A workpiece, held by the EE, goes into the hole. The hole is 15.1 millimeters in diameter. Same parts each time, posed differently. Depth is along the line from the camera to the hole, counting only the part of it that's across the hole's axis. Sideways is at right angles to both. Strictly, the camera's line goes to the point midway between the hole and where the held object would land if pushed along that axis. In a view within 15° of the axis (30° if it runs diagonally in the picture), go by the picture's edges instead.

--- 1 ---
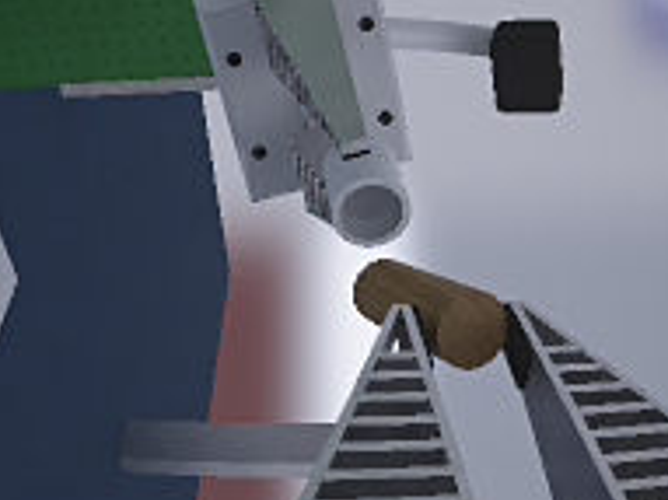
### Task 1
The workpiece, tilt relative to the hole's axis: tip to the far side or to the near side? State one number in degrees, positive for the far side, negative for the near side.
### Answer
19

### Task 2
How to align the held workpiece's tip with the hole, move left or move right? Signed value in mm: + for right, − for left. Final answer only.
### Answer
1.5

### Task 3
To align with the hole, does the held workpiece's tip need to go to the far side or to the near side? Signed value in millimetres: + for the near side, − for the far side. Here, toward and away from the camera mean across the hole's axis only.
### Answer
6.5

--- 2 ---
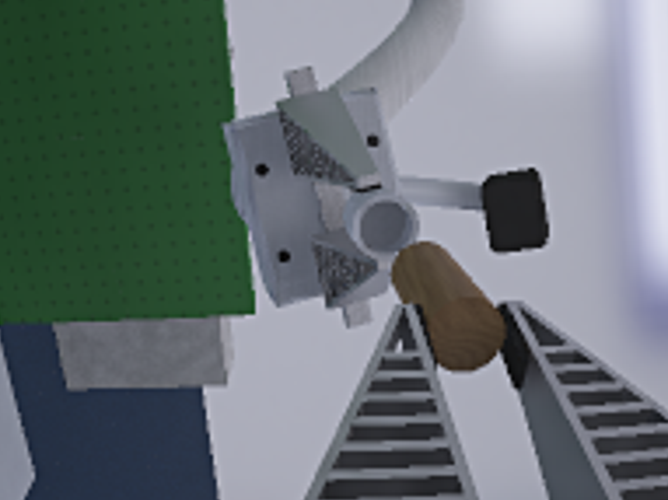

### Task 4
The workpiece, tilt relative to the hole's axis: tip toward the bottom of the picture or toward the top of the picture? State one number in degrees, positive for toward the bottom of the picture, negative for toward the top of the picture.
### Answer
-4

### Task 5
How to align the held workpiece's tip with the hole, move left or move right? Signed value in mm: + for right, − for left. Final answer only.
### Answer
0.2

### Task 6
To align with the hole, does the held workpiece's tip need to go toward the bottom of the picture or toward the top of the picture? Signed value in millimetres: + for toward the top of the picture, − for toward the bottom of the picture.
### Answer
1.8

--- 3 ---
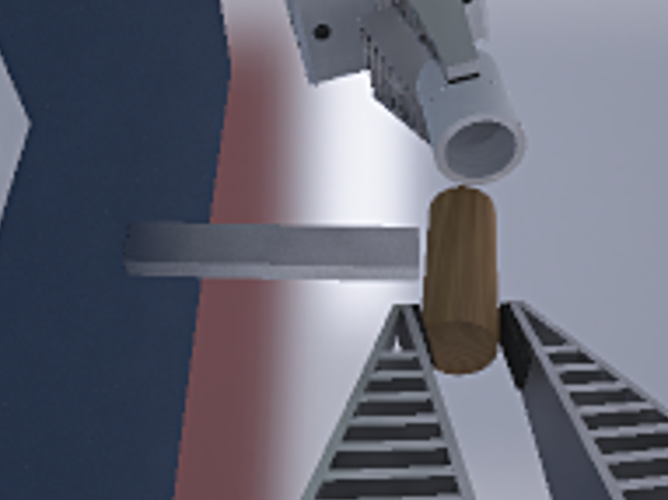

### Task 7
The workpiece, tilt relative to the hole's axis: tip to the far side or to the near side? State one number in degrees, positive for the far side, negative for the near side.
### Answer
9

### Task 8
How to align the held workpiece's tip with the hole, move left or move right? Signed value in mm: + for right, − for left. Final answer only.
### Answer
7.3

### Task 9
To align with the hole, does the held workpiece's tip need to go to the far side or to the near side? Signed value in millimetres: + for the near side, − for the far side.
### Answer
14.1

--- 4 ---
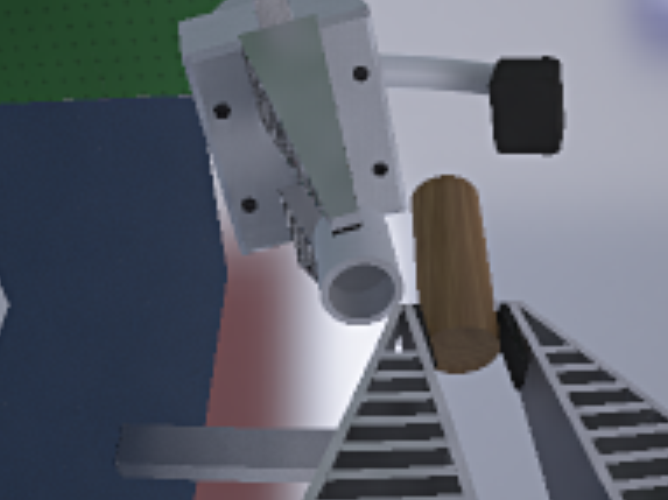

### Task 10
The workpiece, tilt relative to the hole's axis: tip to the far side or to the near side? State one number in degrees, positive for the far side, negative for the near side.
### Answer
-12

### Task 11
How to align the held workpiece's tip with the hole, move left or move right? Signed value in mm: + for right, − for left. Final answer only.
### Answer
-22.8

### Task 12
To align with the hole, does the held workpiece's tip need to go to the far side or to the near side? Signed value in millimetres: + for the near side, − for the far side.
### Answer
-18.6

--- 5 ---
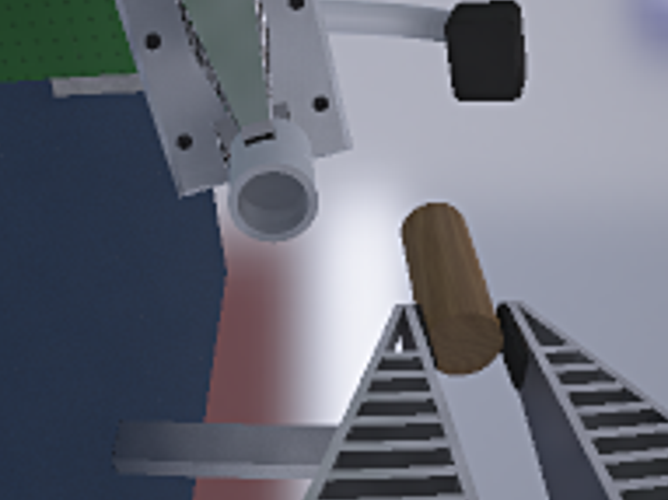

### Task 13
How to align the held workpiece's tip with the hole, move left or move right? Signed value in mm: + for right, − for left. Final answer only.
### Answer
-32.2

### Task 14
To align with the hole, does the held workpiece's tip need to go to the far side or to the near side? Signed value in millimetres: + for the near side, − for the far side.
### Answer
13.6

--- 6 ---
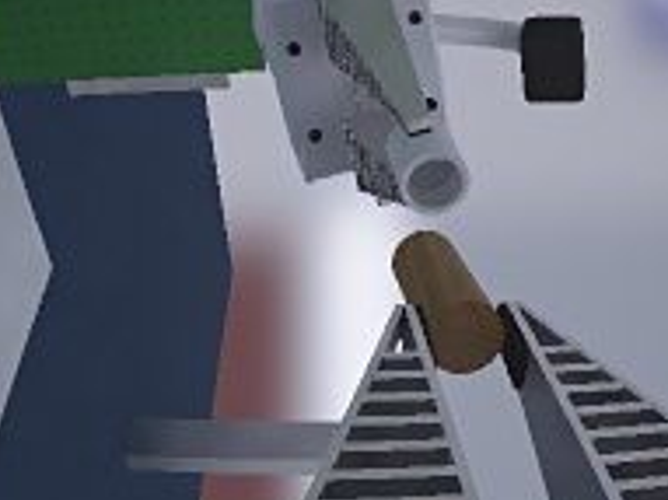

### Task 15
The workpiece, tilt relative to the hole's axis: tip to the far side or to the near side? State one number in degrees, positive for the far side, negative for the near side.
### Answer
12

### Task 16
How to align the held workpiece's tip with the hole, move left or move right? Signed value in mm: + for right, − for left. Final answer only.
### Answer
8.9

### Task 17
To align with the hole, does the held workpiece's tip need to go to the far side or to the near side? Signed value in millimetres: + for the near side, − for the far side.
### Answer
-7.0

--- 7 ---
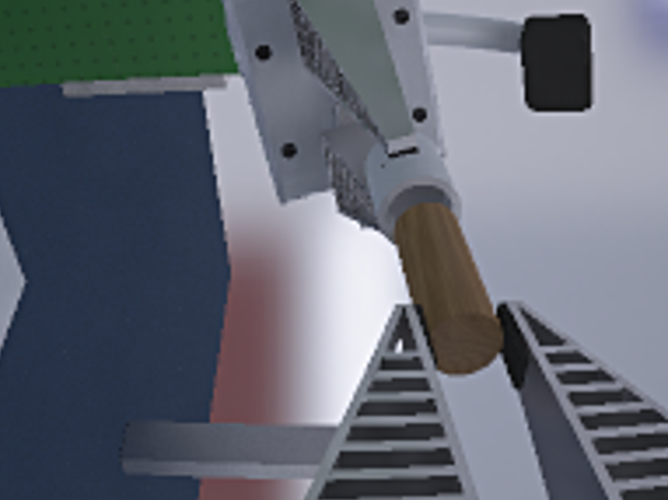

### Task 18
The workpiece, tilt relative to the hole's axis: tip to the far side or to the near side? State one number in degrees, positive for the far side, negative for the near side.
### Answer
0

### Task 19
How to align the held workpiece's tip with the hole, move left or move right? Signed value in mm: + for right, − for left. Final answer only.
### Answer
0.0

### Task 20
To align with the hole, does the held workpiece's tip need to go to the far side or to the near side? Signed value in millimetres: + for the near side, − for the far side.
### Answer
0.0

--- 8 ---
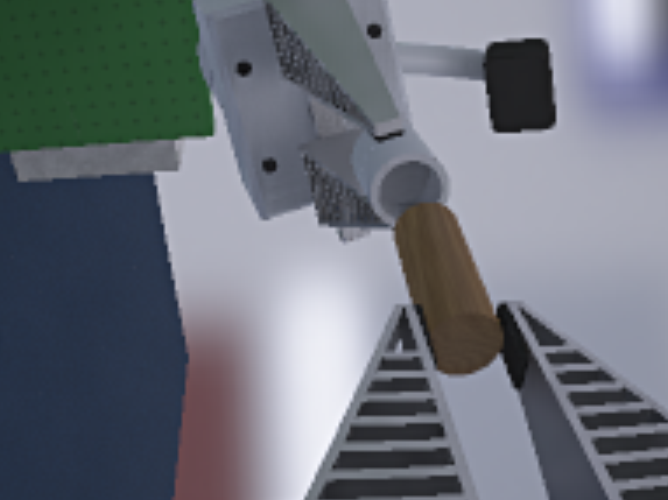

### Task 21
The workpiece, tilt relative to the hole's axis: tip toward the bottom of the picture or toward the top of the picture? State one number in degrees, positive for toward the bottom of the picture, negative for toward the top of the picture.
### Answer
-6

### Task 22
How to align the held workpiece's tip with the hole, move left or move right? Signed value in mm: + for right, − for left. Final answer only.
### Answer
0.3

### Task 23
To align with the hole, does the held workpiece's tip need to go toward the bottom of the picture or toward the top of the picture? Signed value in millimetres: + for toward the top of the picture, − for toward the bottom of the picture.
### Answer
2.5
